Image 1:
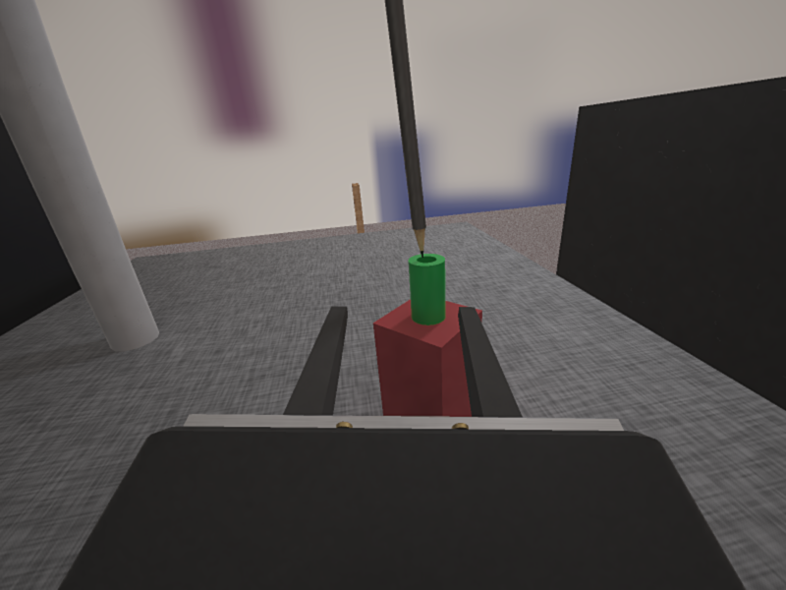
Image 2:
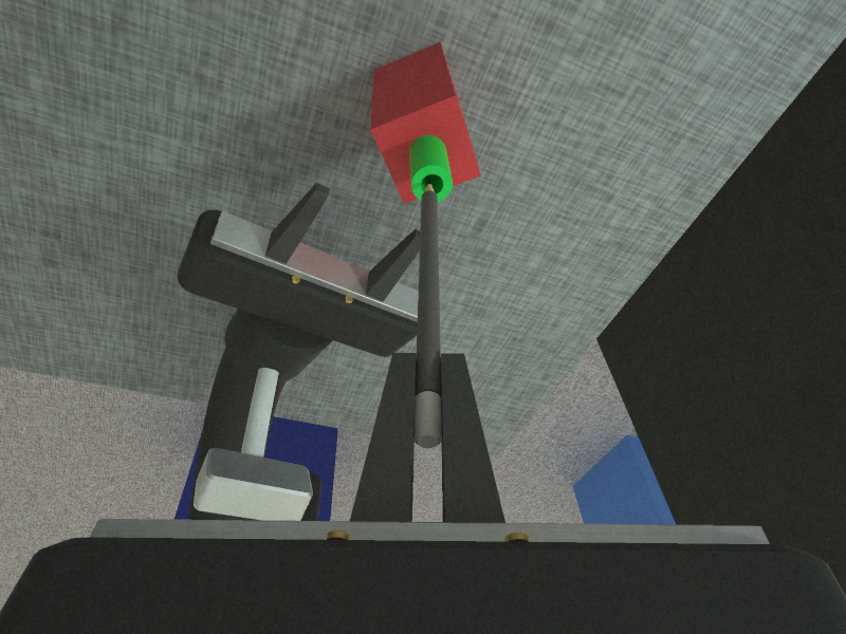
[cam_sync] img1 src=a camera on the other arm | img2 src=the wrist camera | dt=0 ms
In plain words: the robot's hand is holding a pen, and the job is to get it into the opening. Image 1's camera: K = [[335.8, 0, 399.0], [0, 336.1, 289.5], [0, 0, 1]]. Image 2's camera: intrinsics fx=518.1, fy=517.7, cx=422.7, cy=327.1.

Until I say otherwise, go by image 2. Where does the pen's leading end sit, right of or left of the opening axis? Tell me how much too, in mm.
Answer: Left, 1 mm
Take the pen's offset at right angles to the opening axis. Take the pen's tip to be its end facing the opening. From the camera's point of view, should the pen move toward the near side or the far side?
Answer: Toward the far side.
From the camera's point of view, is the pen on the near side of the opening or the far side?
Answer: The near side.
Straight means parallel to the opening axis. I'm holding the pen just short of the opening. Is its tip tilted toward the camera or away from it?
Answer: Away from the camera.
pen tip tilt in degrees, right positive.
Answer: 3.4
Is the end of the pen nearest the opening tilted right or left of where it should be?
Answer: right
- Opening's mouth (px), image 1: (426, 259)
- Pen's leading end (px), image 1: (422, 257)
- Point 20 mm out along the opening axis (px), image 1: (425, 222)
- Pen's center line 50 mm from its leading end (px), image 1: (411, 157)
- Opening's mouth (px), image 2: (432, 184)
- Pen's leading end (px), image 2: (429, 182)
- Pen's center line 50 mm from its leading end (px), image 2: (429, 237)
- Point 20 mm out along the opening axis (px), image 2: (434, 205)
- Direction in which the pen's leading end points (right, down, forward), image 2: [0.01, -0.65, 0.76]
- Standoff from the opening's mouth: 1 mm
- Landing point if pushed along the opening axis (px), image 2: (429, 181)
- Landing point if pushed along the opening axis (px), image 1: (422, 259)
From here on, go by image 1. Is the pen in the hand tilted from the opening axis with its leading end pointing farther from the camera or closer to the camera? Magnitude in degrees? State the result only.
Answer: Farther, 0.6°
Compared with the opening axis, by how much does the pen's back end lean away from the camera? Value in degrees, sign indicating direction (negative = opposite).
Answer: -0.6
